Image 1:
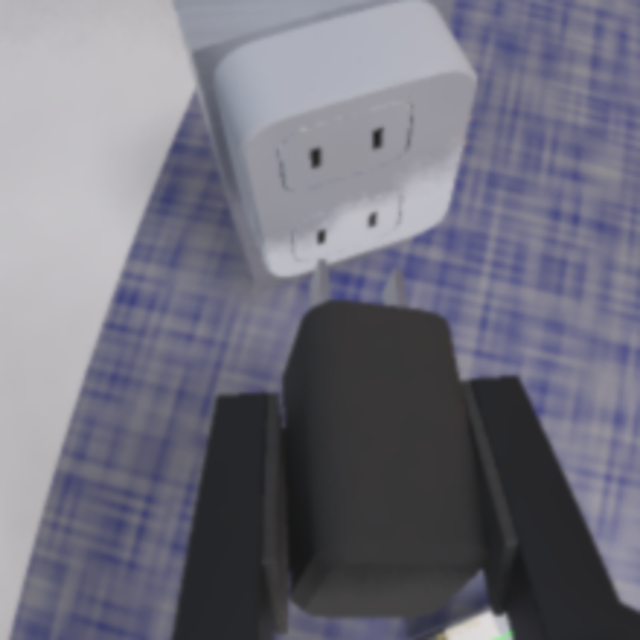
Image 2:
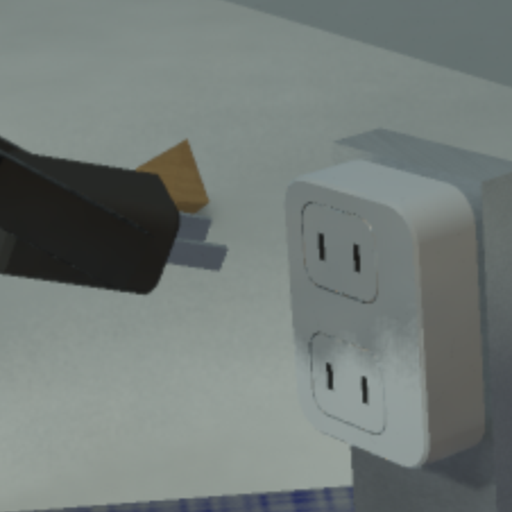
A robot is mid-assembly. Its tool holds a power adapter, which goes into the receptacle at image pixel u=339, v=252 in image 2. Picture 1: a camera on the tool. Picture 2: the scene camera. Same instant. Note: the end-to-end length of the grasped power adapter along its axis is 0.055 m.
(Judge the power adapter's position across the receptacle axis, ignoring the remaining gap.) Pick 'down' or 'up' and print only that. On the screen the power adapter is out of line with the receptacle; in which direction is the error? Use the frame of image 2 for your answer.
up
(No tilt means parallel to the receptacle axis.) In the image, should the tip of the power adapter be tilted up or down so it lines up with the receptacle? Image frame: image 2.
up
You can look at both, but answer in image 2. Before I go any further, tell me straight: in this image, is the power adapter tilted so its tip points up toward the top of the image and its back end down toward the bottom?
No
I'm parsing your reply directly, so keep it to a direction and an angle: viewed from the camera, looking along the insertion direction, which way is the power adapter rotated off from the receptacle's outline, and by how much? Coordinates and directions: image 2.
clockwise 19°
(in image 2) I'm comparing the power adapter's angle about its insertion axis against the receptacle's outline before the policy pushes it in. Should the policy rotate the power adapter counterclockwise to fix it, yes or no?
Yes.
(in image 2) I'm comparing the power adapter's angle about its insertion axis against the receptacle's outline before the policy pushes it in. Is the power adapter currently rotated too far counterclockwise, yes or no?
No.
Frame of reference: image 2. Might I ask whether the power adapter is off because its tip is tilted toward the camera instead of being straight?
Yes
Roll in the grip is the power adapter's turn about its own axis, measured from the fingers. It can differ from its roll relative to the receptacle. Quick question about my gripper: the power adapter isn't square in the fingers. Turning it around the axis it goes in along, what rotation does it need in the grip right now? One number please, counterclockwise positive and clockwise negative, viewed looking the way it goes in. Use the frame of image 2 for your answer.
16°
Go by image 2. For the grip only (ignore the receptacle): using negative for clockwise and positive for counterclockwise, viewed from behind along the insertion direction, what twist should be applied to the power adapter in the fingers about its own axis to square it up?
16°
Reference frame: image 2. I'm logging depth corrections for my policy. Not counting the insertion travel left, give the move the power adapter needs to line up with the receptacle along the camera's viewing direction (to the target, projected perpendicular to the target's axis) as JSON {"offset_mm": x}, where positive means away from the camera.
{"offset_mm": -5.8}
